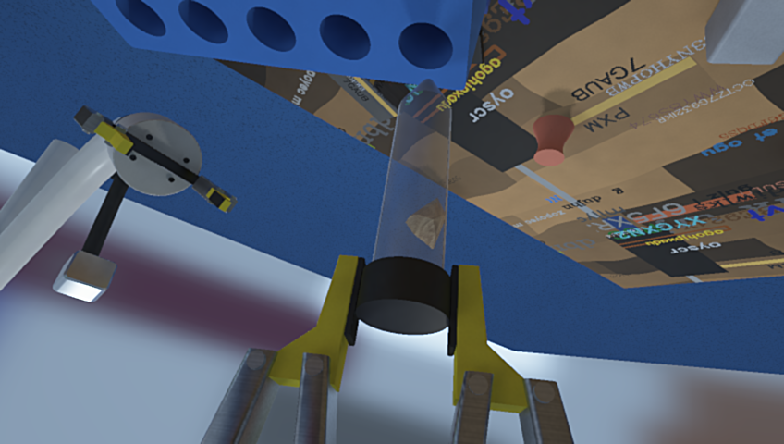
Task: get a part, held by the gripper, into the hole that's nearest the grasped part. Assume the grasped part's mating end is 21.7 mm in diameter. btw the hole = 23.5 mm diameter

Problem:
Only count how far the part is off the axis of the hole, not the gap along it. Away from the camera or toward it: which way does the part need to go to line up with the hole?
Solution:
toward
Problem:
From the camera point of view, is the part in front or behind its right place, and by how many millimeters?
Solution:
Behind, 9 mm
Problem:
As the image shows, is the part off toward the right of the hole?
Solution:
Yes
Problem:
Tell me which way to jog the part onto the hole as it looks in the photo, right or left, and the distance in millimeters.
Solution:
Left, 6 millimeters
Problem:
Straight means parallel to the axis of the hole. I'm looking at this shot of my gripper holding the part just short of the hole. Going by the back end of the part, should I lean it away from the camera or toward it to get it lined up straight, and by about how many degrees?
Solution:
Away from the camera, 13°
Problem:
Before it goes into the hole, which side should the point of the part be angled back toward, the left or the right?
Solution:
It should be angled back toward the right.
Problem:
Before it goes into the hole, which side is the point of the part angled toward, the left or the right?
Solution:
It's angled toward the left.
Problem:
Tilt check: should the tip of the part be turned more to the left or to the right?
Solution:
right
